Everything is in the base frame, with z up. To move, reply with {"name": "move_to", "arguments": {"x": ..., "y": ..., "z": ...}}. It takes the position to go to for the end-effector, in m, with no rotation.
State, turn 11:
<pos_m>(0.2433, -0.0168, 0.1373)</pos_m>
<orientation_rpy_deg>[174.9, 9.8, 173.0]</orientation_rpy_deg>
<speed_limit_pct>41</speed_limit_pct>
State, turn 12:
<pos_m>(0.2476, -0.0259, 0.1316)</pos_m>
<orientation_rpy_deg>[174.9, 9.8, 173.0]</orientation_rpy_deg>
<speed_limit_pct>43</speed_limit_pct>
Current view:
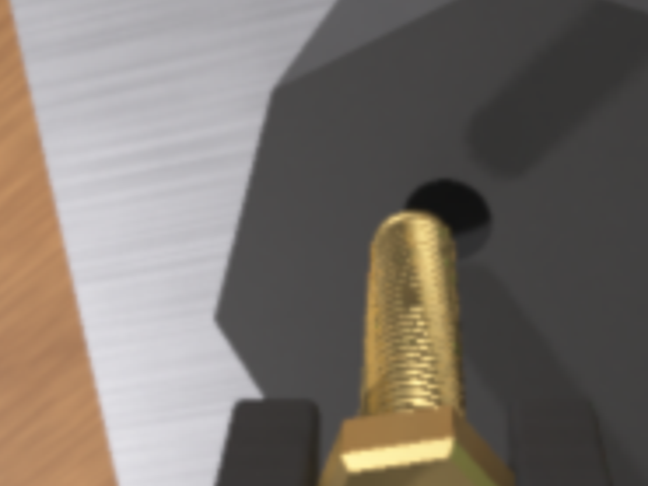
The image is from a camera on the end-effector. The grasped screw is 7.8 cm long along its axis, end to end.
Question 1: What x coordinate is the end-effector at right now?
0.2476
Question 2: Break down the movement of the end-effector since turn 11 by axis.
(0.0043, -0.0091, -0.0057)
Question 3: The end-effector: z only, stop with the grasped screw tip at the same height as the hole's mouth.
{"name": "move_to", "arguments": {"x": 0.2476, "y": -0.0259, "z": 0.1211}}
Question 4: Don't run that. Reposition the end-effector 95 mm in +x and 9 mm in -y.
{"name": "move_to", "arguments": {"x": 0.3426, "y": -0.0349, "z": 0.1316}}
